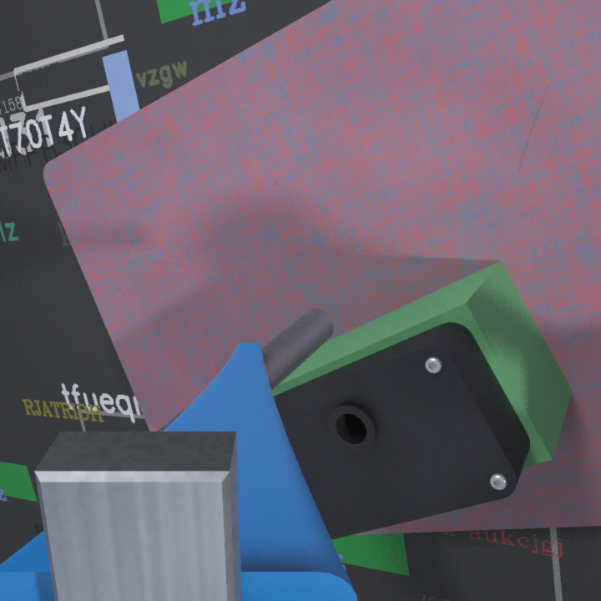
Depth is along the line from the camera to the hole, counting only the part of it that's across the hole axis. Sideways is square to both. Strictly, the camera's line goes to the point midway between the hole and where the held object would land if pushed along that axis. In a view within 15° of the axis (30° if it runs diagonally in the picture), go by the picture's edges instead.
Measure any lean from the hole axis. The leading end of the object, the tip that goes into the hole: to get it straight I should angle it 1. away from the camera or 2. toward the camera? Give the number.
1
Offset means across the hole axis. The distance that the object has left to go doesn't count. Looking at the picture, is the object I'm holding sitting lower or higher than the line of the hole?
higher
